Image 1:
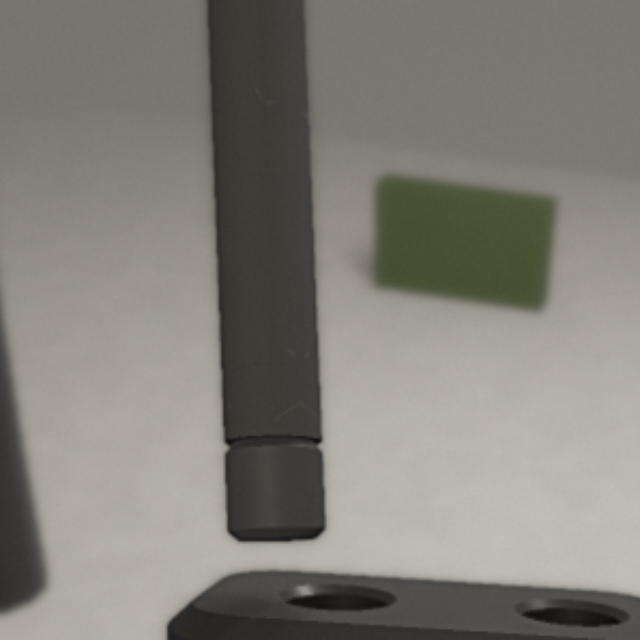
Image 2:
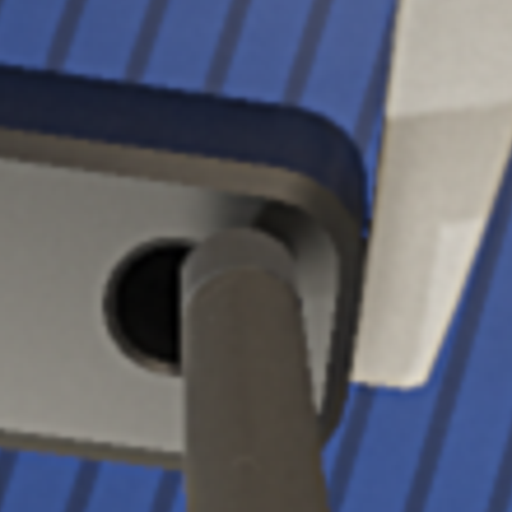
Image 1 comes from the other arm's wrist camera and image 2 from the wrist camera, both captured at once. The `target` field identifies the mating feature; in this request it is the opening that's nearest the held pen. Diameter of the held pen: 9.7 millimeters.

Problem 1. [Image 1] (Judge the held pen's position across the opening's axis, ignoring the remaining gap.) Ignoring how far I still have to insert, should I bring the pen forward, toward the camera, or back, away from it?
I should bring it back.
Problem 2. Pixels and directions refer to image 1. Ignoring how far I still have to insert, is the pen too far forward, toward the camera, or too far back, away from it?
It's too far forward.
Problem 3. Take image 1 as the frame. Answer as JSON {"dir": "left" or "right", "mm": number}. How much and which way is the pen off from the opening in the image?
{"dir": "left", "mm": 6.1}
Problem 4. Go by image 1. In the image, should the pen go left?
No
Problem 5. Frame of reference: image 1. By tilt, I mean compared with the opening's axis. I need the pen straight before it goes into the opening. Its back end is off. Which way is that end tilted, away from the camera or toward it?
Away from the camera.
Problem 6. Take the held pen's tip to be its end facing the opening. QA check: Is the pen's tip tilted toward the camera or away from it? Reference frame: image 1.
The tip is tilted 14° toward the camera.
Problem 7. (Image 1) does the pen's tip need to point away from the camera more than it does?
yes
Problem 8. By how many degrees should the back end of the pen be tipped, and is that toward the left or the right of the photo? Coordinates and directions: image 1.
4°, toward the right.
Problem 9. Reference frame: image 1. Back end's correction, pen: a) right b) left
a
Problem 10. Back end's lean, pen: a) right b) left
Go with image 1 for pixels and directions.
b
